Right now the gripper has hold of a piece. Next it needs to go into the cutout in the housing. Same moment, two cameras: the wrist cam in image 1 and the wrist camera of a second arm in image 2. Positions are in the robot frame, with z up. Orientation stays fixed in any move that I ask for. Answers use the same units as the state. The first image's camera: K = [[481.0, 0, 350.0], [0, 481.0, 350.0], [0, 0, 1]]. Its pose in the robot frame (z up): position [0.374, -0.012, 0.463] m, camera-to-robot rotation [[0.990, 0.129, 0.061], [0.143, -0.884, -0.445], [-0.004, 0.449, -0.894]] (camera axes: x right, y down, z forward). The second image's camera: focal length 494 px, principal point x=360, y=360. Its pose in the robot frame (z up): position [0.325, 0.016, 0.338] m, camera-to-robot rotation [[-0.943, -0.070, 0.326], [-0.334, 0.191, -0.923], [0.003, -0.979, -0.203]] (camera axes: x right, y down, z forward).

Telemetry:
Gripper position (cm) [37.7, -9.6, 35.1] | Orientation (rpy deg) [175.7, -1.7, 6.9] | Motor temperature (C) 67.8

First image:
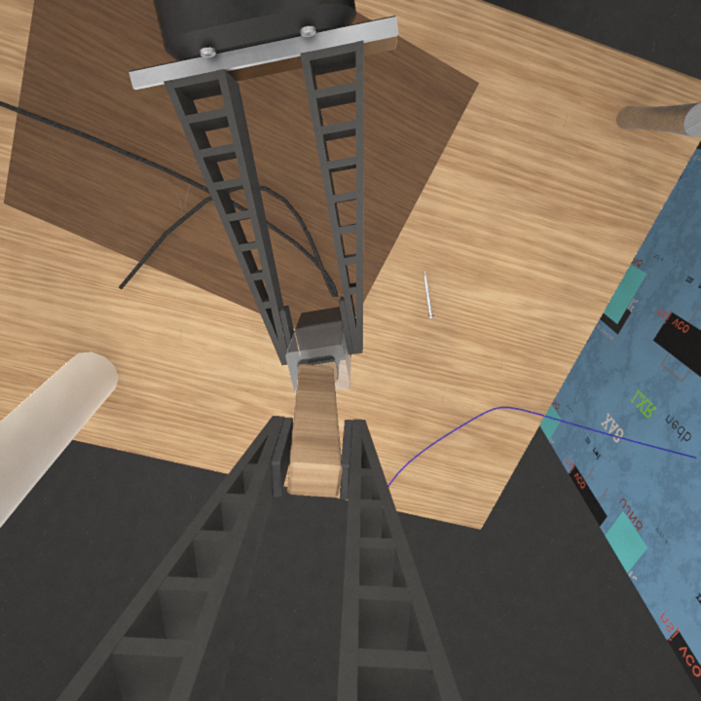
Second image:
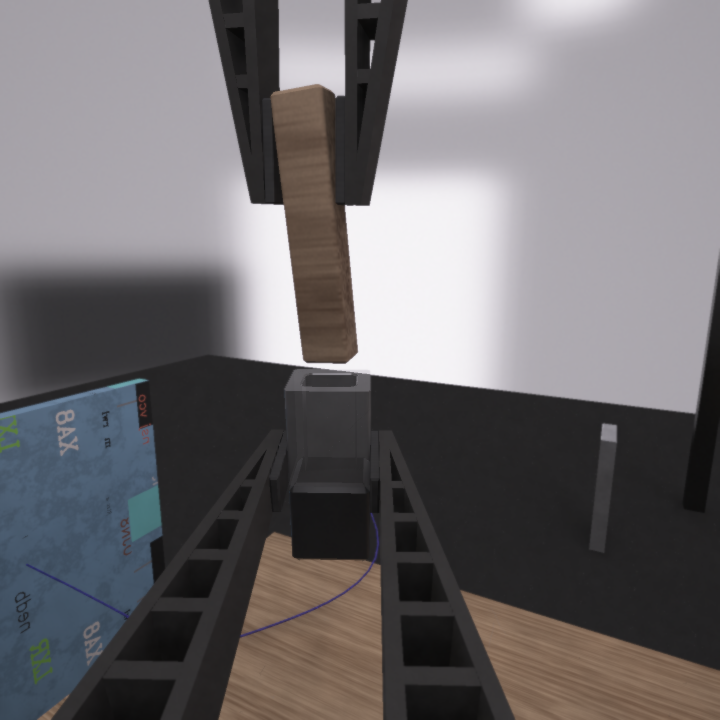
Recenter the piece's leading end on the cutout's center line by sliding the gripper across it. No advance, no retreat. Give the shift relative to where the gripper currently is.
[0.1, 0.0, 0.0]
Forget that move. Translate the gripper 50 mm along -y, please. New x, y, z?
[37.7, -14.6, 35.1]
